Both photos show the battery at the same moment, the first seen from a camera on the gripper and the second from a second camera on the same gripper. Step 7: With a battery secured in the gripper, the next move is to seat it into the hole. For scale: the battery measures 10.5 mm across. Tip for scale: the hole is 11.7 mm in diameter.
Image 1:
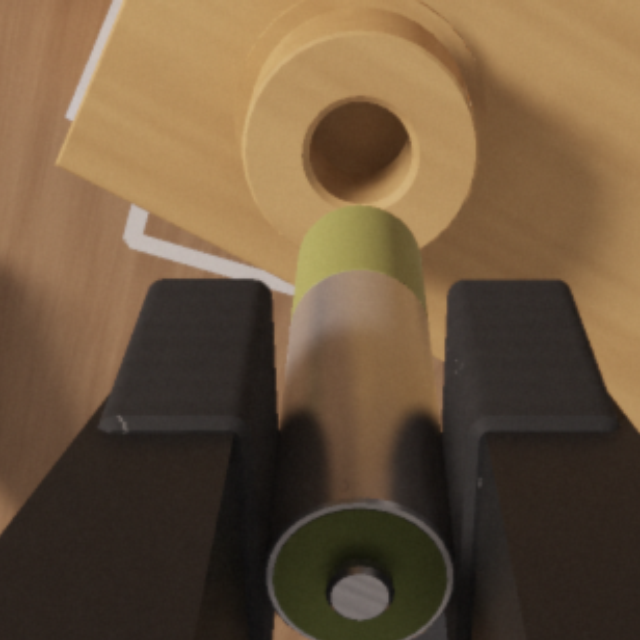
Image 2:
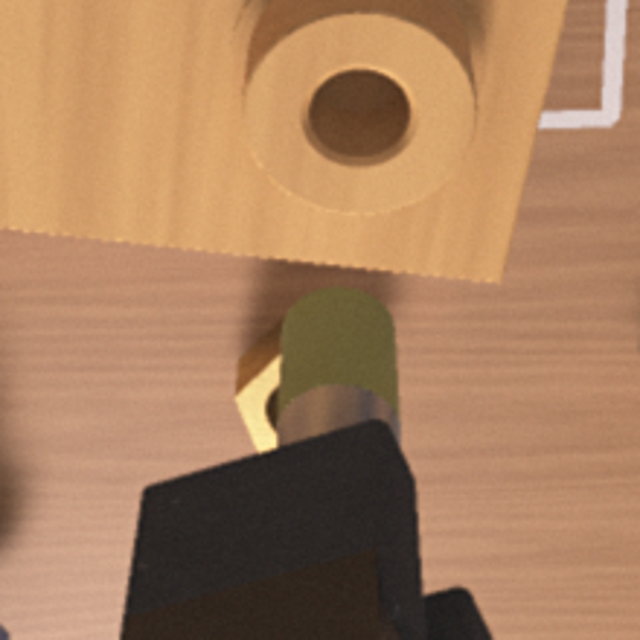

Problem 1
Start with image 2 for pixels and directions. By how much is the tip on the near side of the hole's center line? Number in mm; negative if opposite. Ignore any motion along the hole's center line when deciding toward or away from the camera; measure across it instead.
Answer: -1.1
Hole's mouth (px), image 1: (360, 156)
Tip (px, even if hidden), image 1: (359, 263)
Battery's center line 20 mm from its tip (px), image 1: (359, 373)
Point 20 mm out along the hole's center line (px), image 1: (361, 220)
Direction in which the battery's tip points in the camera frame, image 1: [-0.01, -0.56, 0.83]
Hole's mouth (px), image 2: (359, 117)
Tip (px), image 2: (338, 330)
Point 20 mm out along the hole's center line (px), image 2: (362, 215)
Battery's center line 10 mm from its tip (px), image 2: (338, 402)
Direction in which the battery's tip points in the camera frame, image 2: [0.01, -0.52, 0.86]
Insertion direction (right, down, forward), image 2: [0.01, -0.52, 0.86]
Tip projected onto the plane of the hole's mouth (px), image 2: (337, 125)
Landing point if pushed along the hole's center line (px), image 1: (359, 132)
